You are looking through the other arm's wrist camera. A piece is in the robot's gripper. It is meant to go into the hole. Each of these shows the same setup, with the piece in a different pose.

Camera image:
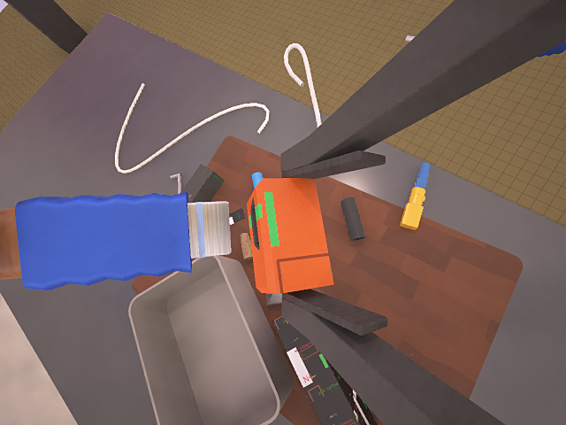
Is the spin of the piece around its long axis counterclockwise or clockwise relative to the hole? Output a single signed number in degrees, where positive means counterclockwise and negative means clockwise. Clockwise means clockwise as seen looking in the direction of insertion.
-18

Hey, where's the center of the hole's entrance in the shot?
(254, 225)

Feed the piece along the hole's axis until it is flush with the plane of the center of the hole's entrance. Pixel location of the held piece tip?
(255, 224)

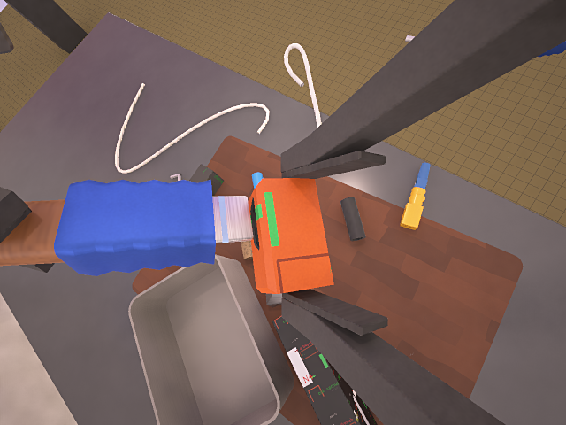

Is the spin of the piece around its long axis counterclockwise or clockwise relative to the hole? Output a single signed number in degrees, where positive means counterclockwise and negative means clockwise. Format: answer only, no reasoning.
+16

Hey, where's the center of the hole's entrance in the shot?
(254, 225)

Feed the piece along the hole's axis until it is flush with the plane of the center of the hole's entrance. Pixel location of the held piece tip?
(254, 220)

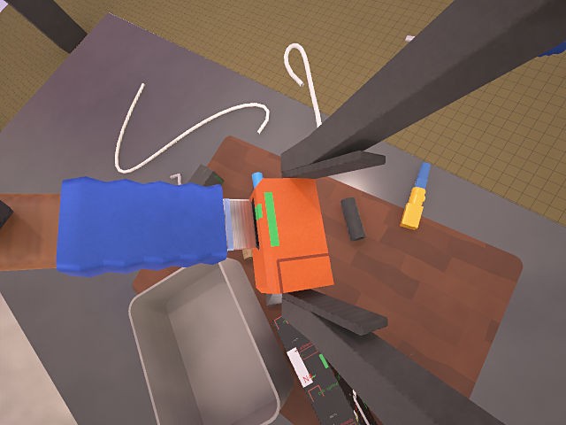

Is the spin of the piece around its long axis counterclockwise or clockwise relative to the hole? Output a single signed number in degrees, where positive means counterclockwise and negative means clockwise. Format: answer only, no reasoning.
0

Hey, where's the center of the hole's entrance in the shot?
(254, 225)

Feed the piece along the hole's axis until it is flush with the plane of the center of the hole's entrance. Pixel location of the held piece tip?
(254, 225)

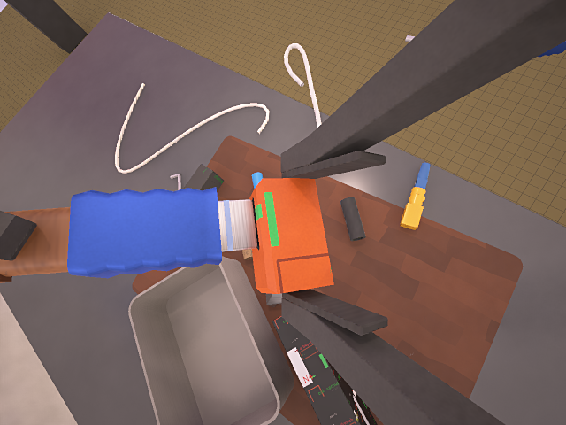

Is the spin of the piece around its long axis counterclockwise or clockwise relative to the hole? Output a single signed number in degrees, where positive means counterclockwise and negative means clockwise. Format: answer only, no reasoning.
0

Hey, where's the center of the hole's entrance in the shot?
(254, 225)

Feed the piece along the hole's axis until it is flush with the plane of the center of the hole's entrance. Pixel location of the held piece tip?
(254, 225)

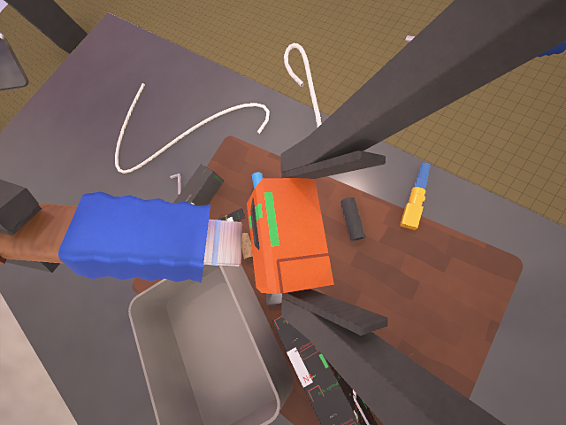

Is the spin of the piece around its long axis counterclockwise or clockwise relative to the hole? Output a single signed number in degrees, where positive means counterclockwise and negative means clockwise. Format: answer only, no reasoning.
+15

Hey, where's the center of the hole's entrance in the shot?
(254, 225)

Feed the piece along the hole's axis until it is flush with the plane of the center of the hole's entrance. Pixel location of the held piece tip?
(252, 245)

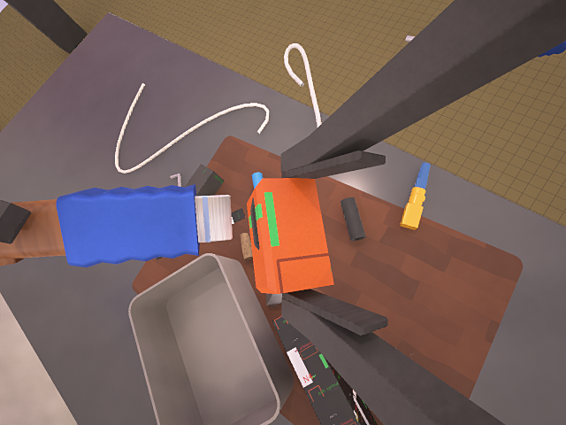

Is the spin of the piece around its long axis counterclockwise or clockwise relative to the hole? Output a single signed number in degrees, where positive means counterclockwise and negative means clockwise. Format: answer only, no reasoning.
-27

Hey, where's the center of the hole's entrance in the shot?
(254, 225)

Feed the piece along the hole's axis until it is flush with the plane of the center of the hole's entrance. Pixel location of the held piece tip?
(248, 214)

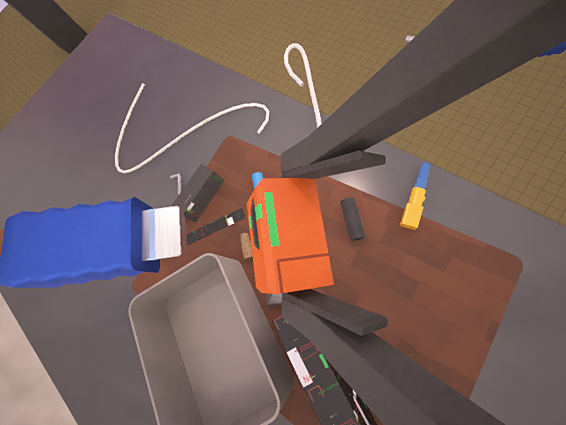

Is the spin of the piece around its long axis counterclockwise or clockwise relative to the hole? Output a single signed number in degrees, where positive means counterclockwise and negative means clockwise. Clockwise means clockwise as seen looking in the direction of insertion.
+2

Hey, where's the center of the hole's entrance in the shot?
(254, 225)

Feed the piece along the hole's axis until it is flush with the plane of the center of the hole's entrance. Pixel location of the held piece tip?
(251, 226)

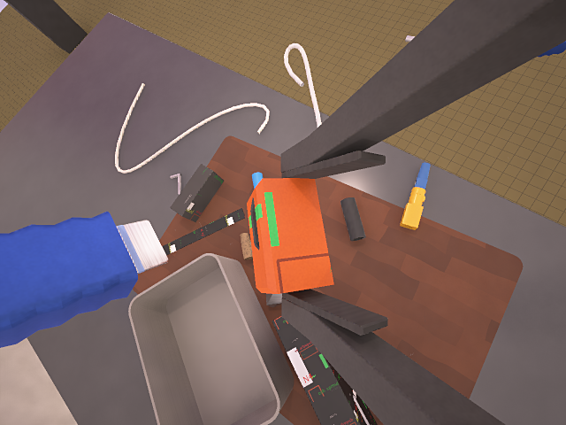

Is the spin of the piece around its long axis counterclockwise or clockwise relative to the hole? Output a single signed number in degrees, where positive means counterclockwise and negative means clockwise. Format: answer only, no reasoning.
+13

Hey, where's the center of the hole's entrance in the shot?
(254, 225)

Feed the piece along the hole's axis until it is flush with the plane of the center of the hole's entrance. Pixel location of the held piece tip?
(249, 235)
